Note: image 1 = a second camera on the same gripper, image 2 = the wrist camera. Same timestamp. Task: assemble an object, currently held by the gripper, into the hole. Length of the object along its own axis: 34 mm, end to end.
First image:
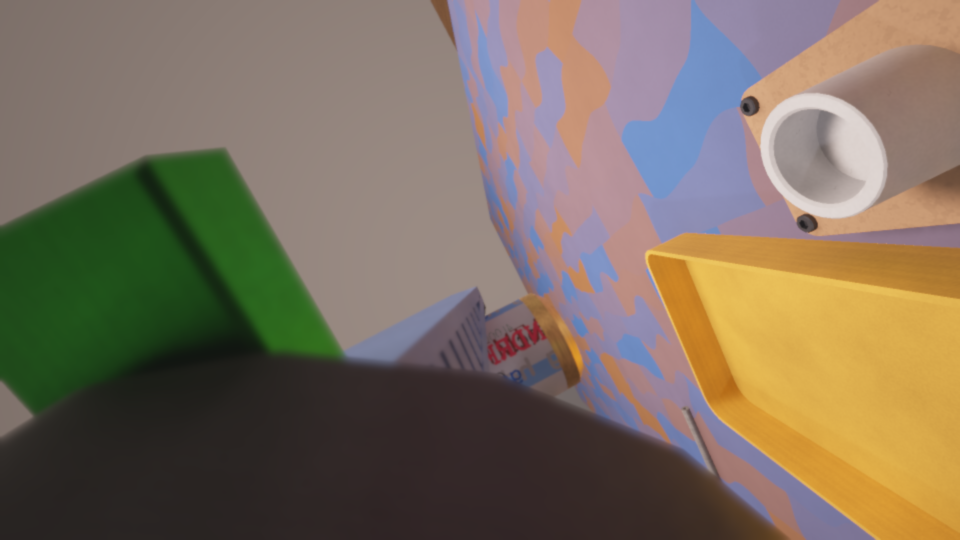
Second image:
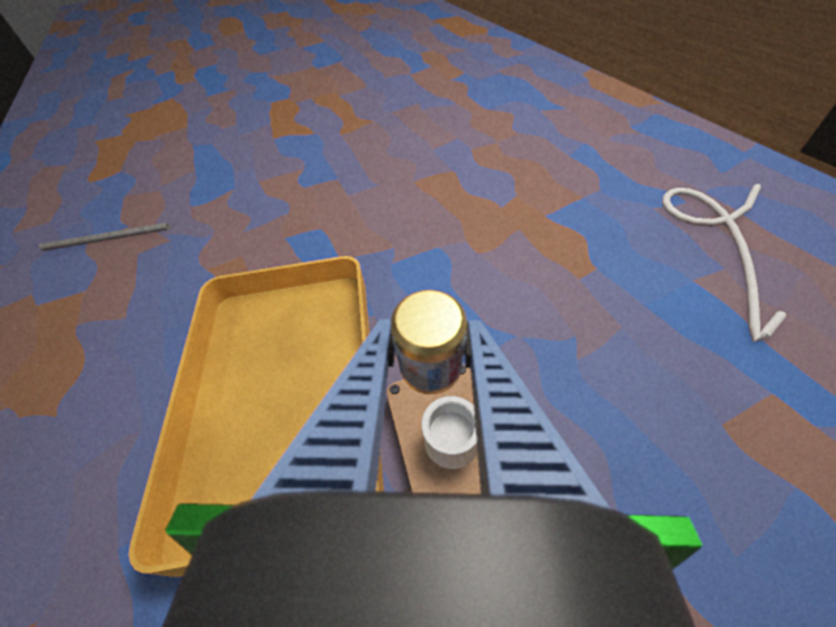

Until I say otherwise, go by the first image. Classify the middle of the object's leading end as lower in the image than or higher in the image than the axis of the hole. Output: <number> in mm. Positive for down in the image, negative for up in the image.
10.4
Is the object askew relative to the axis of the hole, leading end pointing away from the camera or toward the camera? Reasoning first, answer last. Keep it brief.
If it were straight, the object would be seen about 84° from end-on
It's seen about 78° from end-on
Its rear end leans 84 - 78 = 6° toward the camera, so its leading end points away from the camera
Final answer: Away
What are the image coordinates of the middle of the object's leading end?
(560, 333)
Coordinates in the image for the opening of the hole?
(813, 159)
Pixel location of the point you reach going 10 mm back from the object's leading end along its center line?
(521, 353)
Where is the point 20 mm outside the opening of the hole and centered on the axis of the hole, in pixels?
(737, 196)
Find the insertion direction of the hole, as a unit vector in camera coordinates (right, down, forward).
[0.90, -0.44, -0.01]
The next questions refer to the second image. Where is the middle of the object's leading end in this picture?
(430, 367)
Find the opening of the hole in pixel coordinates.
(451, 423)
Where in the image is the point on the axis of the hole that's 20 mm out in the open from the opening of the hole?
(451, 407)
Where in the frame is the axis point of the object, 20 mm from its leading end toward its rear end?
(429, 341)
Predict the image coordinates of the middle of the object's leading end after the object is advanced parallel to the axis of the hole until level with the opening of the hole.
(437, 439)
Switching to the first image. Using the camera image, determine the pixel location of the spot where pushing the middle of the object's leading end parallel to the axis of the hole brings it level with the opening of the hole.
(853, 190)
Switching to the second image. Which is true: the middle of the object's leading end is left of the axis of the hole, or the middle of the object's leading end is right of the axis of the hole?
Left
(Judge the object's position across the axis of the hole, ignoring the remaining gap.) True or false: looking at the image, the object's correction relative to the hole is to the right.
True
